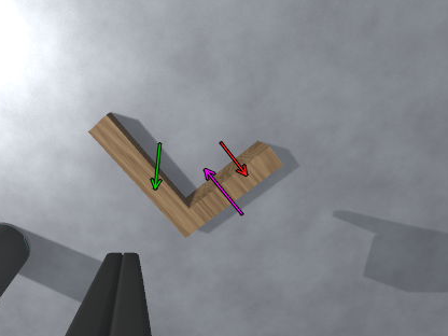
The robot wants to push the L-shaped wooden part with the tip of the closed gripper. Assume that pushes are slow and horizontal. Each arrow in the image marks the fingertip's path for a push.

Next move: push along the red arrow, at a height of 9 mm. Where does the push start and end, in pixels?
From [221, 142] to [246, 174]

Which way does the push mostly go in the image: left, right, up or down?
down

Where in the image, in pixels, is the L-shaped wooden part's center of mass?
[181, 178]

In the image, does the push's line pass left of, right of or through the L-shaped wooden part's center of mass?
Right of it

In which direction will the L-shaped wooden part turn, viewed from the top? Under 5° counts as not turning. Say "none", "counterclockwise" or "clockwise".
clockwise
